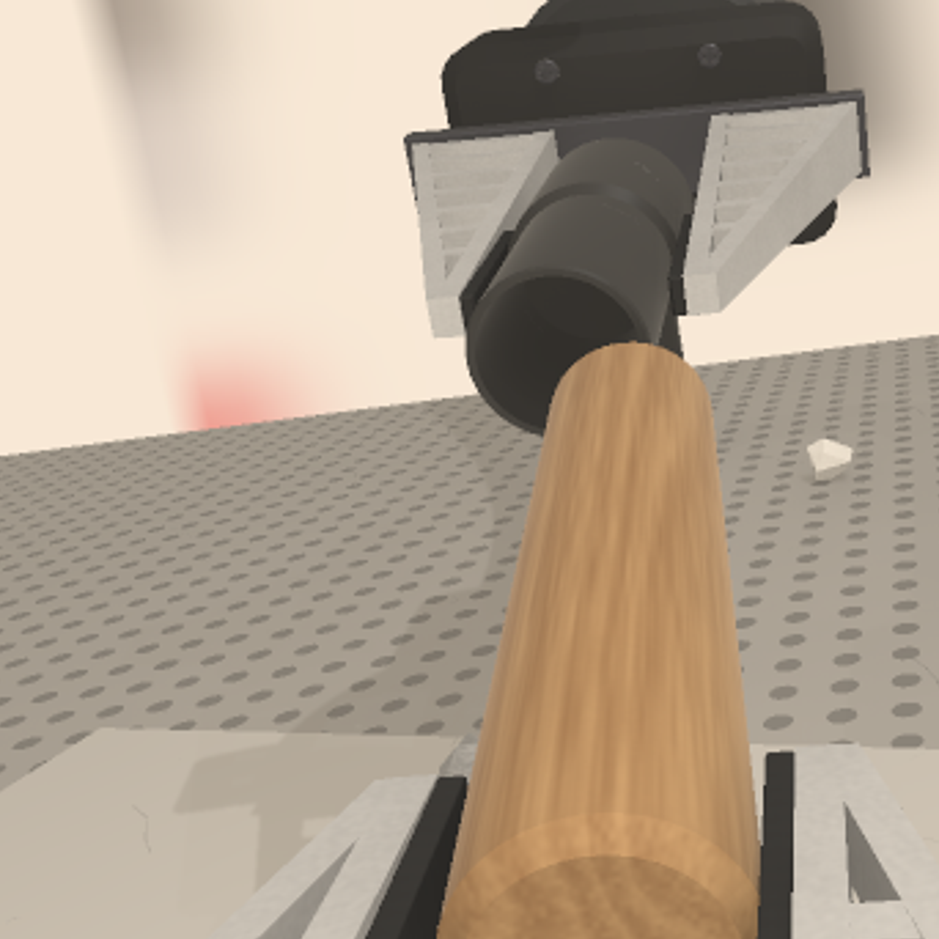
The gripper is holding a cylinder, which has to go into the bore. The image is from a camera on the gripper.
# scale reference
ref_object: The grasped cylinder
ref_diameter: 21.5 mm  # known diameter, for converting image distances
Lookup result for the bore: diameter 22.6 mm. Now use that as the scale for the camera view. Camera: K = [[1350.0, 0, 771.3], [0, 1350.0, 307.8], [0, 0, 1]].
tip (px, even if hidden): (631, 414)
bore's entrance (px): (558, 355)
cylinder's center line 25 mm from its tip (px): (628, 491)
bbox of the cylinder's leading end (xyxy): [564, 351, 699, 476]
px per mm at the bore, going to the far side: 6.8
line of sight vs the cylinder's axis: 21°
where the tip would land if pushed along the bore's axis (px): (634, 402)
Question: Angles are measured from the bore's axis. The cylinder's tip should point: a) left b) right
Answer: b
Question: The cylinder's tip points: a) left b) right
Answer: a
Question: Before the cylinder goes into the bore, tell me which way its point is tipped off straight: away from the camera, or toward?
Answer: Away
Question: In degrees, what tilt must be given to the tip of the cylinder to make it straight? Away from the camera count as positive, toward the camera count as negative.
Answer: -5°
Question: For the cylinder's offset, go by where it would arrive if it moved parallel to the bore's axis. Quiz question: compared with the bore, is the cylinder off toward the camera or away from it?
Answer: Away from it
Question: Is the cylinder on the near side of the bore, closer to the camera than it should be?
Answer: No
